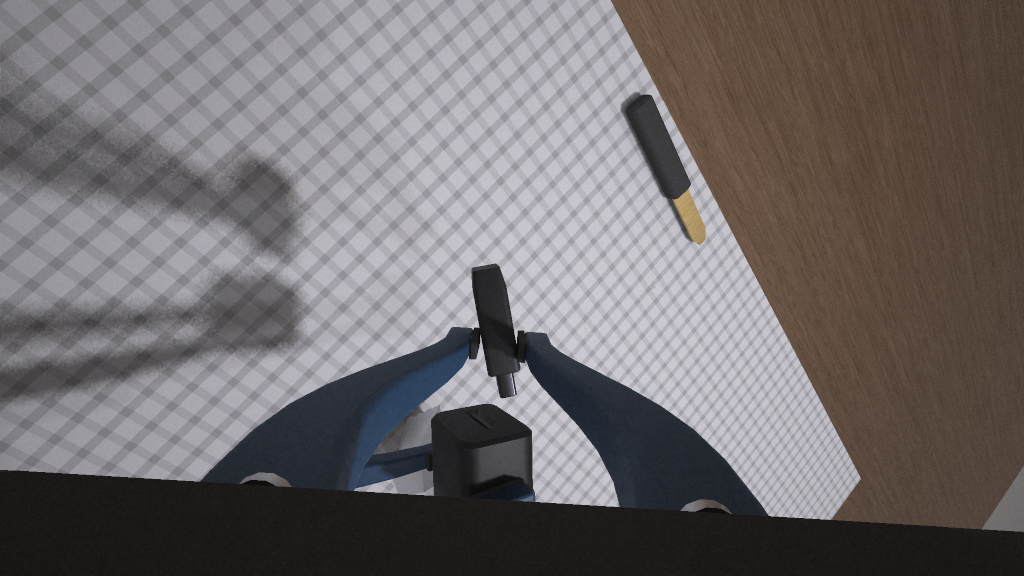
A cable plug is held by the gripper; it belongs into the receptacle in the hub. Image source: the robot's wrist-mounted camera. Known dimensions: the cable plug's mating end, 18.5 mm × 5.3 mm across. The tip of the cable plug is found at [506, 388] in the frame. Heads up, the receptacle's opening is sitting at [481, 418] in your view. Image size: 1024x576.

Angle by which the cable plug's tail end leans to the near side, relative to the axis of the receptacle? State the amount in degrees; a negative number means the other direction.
0
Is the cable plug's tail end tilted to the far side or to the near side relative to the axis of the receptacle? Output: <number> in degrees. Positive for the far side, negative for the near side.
0
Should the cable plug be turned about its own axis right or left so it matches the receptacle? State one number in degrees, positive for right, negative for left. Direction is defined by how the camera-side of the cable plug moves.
22
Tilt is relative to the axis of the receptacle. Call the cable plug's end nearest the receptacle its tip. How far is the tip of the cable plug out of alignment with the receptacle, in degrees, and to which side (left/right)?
9 degrees, right
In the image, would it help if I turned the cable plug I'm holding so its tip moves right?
No
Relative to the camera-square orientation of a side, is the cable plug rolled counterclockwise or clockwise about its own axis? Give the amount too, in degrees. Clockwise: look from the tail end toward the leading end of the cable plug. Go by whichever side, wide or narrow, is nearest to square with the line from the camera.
2 degrees counterclockwise
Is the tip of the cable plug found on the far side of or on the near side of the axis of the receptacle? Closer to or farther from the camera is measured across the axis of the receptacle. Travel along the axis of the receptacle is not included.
near side
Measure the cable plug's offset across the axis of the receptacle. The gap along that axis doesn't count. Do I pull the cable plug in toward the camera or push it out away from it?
Push it out away from the camera, 3 mm.
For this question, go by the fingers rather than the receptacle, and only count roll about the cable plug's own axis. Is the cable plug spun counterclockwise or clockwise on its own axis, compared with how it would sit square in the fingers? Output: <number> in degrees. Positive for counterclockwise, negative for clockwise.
5
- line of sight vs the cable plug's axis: 72 degrees
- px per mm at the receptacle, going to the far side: 1.1
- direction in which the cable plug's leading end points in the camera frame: [0.17, 0.98, 0.12]
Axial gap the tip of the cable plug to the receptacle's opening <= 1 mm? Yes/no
no
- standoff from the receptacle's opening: 11 mm
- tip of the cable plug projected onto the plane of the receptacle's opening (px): [506, 421]
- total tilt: 9 degrees
